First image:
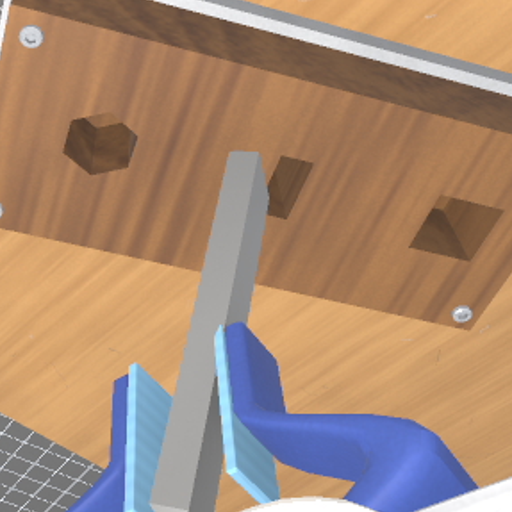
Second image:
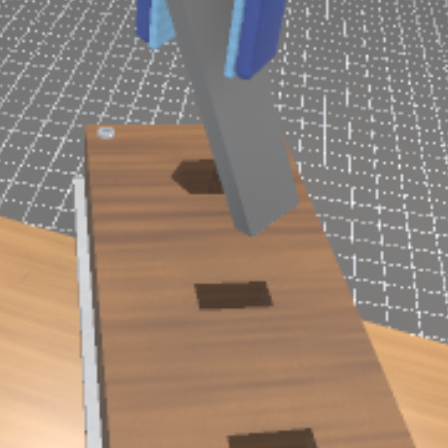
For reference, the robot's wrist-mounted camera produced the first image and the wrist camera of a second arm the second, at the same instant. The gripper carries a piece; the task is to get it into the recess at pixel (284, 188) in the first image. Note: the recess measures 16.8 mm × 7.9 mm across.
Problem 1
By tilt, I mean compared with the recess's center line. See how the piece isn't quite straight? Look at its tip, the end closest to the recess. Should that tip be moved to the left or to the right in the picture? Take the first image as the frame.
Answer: Left

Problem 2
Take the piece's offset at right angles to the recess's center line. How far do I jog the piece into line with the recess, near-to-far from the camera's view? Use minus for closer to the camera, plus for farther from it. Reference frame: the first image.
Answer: +14.6 mm

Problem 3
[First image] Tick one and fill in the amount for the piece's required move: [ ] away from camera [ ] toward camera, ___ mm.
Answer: Away from camera, 14.6 mm

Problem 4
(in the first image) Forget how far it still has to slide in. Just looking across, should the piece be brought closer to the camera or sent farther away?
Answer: farther away

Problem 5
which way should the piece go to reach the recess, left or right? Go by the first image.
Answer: right

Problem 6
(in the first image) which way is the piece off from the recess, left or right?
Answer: left

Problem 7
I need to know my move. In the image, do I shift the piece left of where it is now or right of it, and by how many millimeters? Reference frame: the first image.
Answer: Right of it, 6.4 mm

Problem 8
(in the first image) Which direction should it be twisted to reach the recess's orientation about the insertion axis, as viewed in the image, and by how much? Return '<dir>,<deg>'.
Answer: clockwise,29

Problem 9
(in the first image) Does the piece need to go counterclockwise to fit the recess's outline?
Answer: No

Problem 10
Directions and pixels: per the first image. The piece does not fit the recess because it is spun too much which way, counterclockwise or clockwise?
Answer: counterclockwise

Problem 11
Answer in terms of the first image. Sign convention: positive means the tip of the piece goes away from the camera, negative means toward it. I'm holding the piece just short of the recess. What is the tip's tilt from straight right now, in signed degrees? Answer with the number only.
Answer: -13

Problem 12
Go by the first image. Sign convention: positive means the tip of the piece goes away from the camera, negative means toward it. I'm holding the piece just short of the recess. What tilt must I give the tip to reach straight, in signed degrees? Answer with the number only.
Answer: 13

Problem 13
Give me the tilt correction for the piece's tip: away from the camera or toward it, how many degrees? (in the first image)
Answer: Away from the camera, 13°

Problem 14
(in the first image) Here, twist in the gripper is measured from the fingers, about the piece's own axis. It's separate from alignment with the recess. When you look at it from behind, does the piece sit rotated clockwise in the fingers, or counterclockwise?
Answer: clockwise
